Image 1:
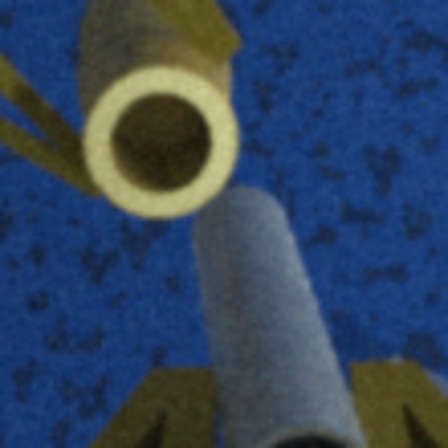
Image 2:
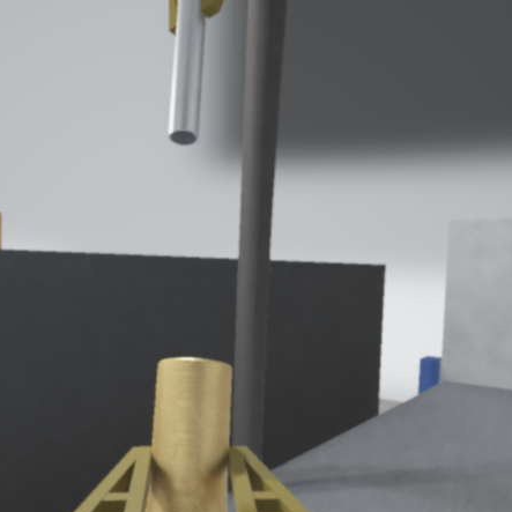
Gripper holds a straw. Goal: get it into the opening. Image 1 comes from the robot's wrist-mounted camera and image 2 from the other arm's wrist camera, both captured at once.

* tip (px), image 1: (239, 233)
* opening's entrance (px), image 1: (161, 143)
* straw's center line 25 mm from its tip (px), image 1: (257, 303)
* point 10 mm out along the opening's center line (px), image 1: (162, 158)
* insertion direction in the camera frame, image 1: [-0.10, -0.07, 0.99]
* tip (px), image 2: (183, 137)
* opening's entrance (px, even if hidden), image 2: (195, 365)
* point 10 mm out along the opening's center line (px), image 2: (197, 329)
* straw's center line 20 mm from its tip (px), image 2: (187, 81)
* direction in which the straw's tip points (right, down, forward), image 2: [-0.06, 0.96, -0.25]
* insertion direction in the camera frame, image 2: [-0.06, 0.96, -0.25]
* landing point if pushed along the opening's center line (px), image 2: (167, 364)
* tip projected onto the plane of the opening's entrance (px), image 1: (207, 106)
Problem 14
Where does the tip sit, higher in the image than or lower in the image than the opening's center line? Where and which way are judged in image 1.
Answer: higher
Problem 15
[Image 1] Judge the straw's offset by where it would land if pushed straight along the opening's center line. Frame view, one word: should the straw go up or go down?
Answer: down
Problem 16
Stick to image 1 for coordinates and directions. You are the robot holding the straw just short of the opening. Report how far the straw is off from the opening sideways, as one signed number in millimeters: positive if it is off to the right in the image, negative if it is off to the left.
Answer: +6.0 mm
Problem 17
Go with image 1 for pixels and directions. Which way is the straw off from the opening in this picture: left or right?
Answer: right
